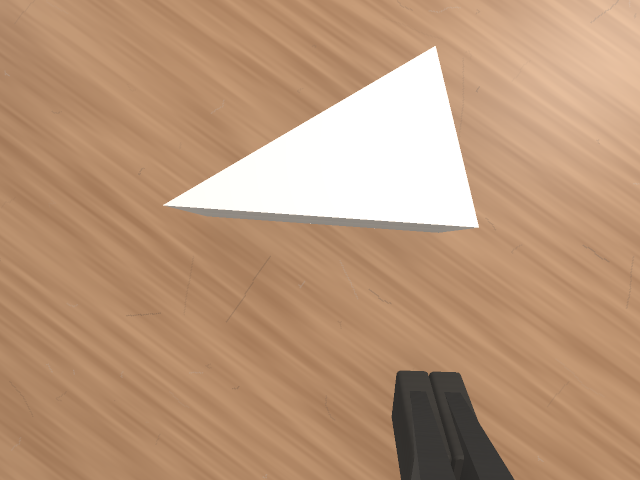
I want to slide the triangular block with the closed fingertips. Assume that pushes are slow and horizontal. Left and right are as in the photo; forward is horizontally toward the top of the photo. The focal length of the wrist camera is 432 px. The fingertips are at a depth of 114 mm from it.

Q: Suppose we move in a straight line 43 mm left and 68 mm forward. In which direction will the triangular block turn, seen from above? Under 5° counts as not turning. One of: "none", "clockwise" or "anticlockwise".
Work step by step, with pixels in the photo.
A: The push goes from [424, 395] to [264, 139].
In the photo, it goes mostly up.
The center of mass is at [353, 173]. Projected to the push's height, it's at [351, 178].
The push's line passes left of the center of mass.
Pushing up, left of the center of mass, turns it clockwise.
Answer: clockwise
